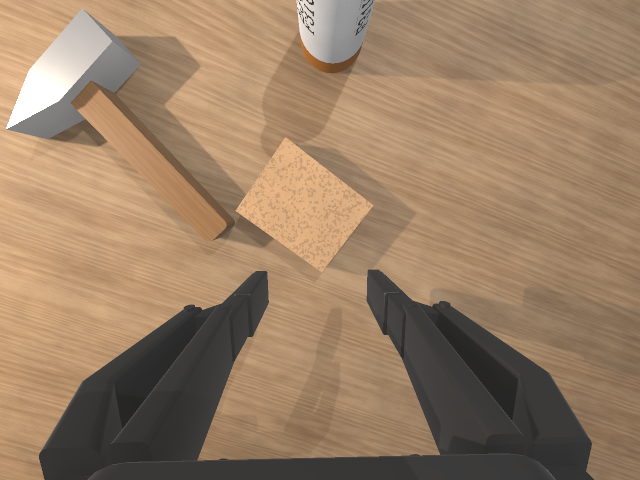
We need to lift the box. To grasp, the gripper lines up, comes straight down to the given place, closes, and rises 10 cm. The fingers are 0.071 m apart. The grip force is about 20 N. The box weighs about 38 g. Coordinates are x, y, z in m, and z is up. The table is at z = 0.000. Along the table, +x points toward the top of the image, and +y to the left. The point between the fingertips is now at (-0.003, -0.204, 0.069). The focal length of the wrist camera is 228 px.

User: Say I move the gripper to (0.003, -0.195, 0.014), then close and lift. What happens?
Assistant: It slips out as the fingers close.

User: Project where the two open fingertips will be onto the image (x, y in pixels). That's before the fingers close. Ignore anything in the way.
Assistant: (270, 260) and (345, 259)
